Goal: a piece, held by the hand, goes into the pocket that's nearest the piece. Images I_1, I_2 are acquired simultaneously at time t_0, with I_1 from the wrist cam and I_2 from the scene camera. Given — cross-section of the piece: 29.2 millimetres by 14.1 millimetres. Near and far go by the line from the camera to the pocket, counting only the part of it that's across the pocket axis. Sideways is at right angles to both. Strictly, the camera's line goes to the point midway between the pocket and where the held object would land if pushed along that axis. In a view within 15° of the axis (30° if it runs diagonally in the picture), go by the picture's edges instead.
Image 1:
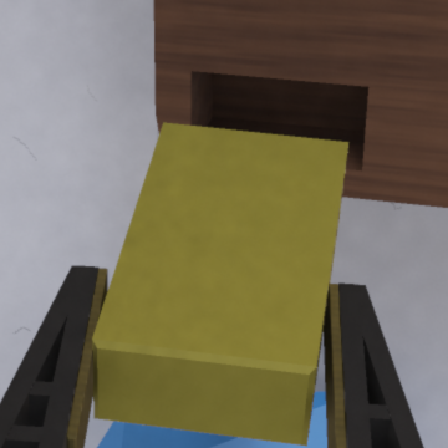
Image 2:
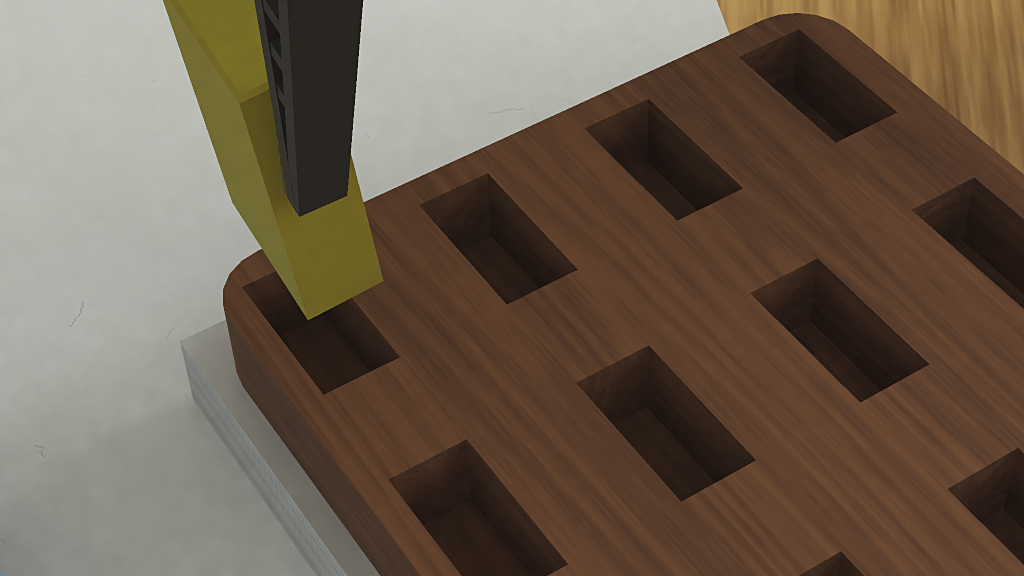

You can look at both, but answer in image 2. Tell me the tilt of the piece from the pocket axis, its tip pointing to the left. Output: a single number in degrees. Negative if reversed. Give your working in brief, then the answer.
Tip at x=307, y=243
50 mm back along its center line: x=246, y=43
If it were straight, that would be at x=272, y=10
The difference has a component of 29.5 px to the left
At about 6.76 px/mm, that's 29.5 / 6.76 = 4.4 mm
Its tail end leans asin(4.4 / 50) = 5° that way, so its tip points to the right
Answer: -5

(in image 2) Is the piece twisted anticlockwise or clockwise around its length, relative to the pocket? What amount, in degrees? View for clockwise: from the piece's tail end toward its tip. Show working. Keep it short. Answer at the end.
Across its tip, its midline runs from x=274, y=260 to x=340, y=227
Matched to the pocket, that would run from x=275, y=262 to x=339, y=225
So it's rolled about 3° clockwise
Answer: 3 degrees clockwise

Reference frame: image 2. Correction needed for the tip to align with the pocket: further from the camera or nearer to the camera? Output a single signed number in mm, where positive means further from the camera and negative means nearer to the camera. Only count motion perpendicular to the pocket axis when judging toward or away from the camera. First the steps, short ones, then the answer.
Image 2: tip at x=307, y=243, pocket at x=319, y=321
Image 1: tip at x=253, y=168, pocket at x=277, y=121
Let g be the gap along the axis, d the offset away from image 2's camera, and s the offset to the right in image 2
s ≈ -0.1 mm
In image 2 it looks 13.2 mm out along the axis: 0.68 g + 0.73 d = 13.2
In image 1 it looks -0.2 mm across the axis (right is positive): -1.0 d + 0.01 s = -0.2
Solving: g = 19.2 mm, d = 0.2 mm
Answer: -0.2

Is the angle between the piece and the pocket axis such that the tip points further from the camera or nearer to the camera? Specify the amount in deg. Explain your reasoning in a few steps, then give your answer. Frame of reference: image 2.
If it were straight, the piece would be seen about 45° from end-on
It's seen about 38° from end-on
Its tail end leans 45 - 38 = 7° nearer to the camera, so its tip points further from the camera
Answer: 7 degrees further
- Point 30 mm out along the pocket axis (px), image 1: x=240, y=197
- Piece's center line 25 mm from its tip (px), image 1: x=232, y=259
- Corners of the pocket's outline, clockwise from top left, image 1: x=191, y=71, x=368, y=86, x=362, y=170, x=191, y=153
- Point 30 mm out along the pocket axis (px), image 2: x=300, y=198
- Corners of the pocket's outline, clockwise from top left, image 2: x=241, y=287, x=315, y=252, x=400, y=357, x=323, y=394
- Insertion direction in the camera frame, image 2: [0.03, 0.68, 0.73]
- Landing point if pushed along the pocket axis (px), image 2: x=318, y=320
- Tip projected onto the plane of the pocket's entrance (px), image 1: x=276, y=121
